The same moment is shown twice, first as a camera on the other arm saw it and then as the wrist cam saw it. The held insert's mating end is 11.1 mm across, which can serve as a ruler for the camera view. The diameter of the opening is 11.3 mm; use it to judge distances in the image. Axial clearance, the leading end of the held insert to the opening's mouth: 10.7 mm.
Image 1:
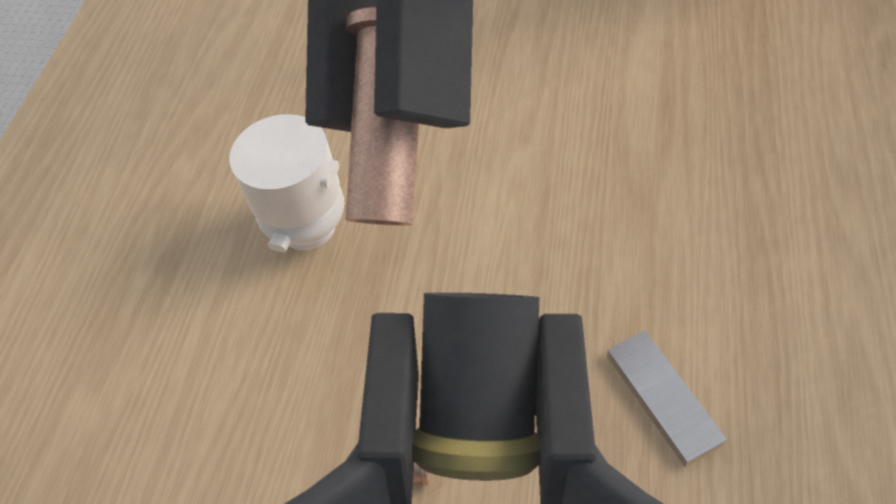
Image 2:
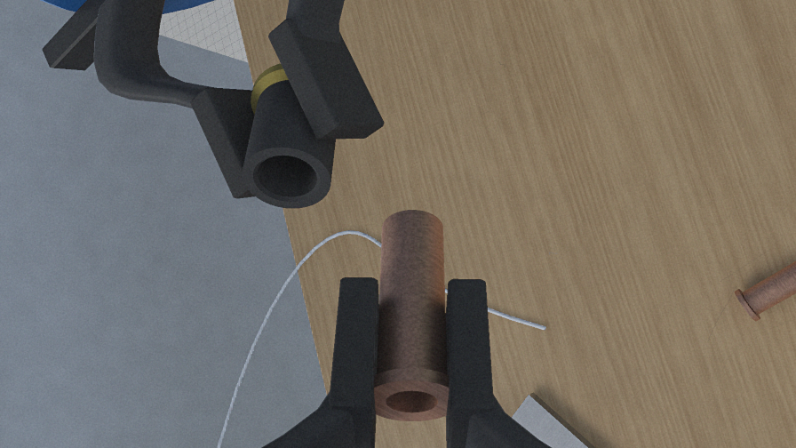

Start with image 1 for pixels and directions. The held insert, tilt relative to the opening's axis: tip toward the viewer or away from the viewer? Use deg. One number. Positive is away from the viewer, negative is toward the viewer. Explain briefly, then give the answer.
Tip at (378, 222)
10 mm back along its center line: (382, 162)
If it were straight, that would be at (381, 161)
The difference has a component of 0.3 px away from the viewer
At about 0.79 px/mm, that's 0.3 / 0.79 = 0.4 mm
Its tail end leans asin(0.4 / 10) = 2° that way, so its tip points toward the viewer
Answer: -2
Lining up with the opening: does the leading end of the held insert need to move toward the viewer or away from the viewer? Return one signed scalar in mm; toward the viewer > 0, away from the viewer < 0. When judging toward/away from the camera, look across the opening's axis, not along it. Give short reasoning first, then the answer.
Image 1: tip at (378, 222), opening at (481, 295)
Image 2: tip at (412, 228), opening at (286, 179)
Let g be the gap along the axis, d the offset away from image 1's camera, and s the offset to the right in image 1
s ≈ -16.1 mm
In image 1 it looks 11.4 mm out along the axis: 1.0 g + 0.04 d = 11.4
In image 2 it looks 23.6 mm across the axis (right is positive): 0.85 d - 0.53 s = 23.6
Solving: g = 10.7 mm, d = 17.7 mm
Answer: 17.7
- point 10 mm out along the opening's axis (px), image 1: (483, 225)
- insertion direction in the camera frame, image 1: [-0.03, 1.00, -0.01]
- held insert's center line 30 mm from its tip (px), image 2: (411, 382)
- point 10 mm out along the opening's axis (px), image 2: (280, 219)
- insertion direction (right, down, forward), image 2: [0.02, -0.77, 0.64]
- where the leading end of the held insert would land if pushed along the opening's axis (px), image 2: (413, 185)
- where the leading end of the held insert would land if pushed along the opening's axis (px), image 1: (376, 287)
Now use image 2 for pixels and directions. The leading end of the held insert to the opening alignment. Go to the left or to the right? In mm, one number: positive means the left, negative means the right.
23.9
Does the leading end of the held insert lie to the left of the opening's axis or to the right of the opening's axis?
right
